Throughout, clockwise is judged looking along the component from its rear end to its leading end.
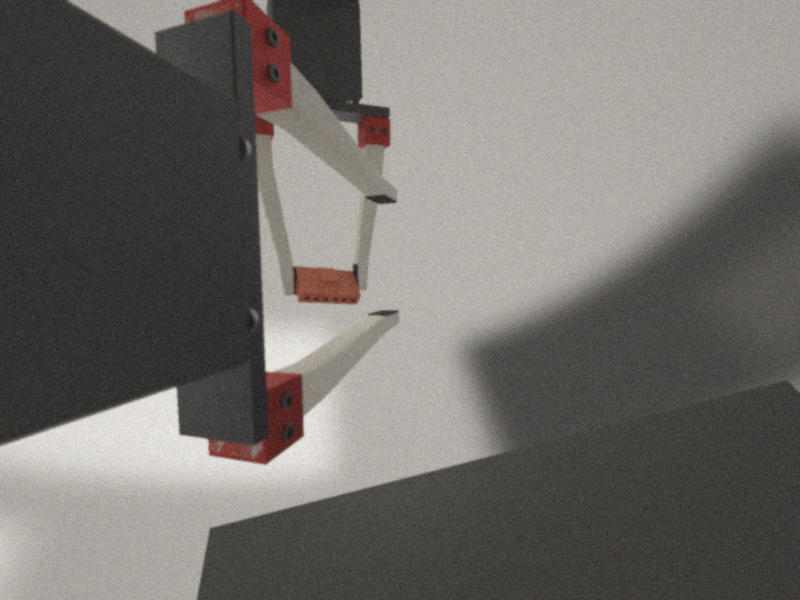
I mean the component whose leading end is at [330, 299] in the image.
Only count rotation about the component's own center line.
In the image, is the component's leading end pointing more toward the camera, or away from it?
Toward
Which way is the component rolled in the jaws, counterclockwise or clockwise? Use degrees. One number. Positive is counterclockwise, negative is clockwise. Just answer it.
9
